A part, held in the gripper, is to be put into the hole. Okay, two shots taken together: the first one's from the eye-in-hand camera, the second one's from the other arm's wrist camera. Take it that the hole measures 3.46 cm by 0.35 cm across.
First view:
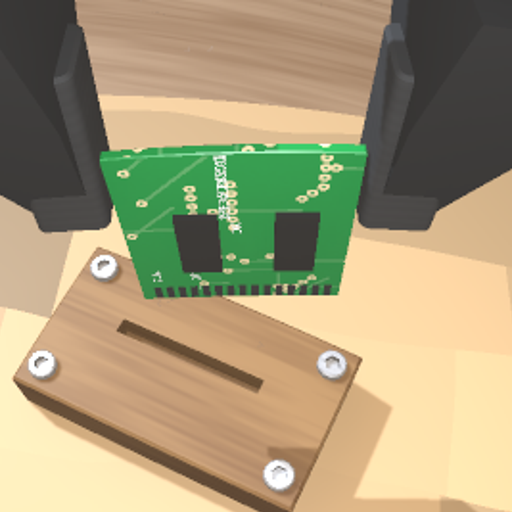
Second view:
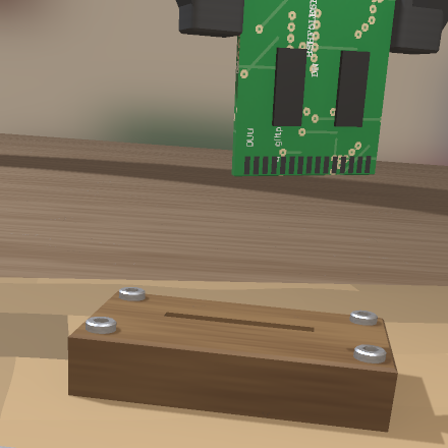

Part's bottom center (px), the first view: (241, 292)
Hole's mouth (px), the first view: (188, 354)
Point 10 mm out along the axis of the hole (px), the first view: (185, 334)
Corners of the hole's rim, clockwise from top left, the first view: (123, 318), (264, 380), (257, 394), (116, 331)
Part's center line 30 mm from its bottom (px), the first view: (234, 183)
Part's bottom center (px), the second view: (305, 175)
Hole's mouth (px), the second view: (238, 321)
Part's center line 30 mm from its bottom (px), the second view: (317, 18)
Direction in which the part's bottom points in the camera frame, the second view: [-0.04, 0.91, 0.42]
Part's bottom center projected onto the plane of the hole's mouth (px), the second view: (288, 325)
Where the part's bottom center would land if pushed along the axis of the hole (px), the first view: (238, 372)
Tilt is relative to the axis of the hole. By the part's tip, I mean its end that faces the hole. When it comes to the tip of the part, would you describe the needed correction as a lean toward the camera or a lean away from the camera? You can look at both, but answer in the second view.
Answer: Toward
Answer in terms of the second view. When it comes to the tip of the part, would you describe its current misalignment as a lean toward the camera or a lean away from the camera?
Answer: Away
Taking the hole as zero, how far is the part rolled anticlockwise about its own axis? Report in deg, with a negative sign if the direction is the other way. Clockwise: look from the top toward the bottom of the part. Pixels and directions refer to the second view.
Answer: 26
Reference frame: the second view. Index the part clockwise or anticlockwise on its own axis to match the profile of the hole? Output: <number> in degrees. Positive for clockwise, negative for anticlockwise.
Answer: 26
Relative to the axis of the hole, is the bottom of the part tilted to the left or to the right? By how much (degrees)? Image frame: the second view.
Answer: Right, 2 deg
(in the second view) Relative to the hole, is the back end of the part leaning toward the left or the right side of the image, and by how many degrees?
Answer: Toward the left side, 2 degrees
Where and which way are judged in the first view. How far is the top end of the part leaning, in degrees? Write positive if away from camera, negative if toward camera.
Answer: -2°
